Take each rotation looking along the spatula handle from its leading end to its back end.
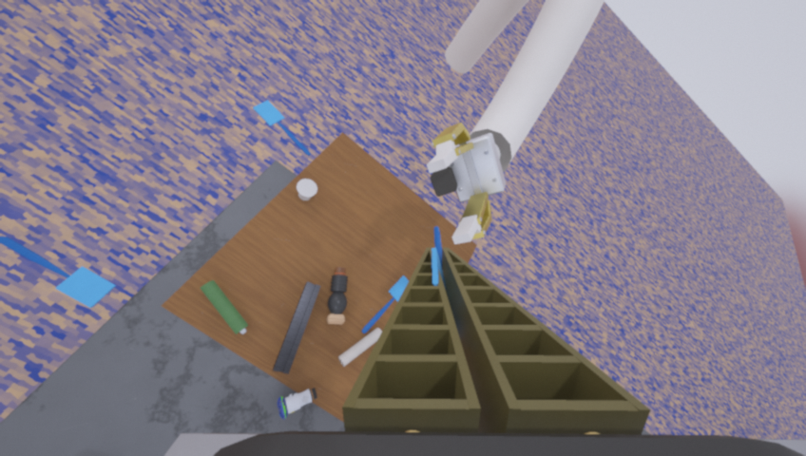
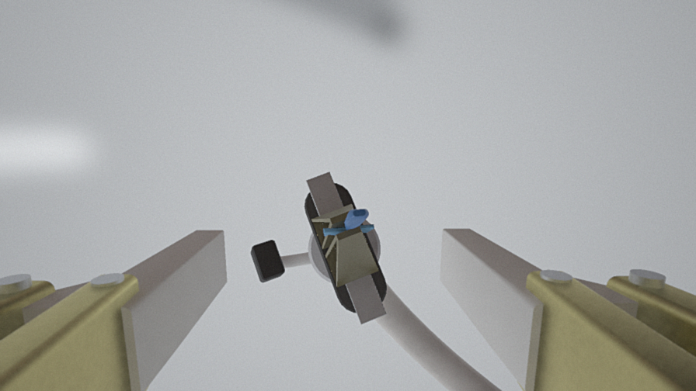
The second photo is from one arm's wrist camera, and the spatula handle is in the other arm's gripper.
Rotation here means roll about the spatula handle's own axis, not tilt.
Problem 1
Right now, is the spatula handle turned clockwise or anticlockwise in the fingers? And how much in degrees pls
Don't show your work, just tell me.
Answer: clockwise, 16°
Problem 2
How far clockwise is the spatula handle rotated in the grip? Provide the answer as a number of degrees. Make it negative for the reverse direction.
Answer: 16
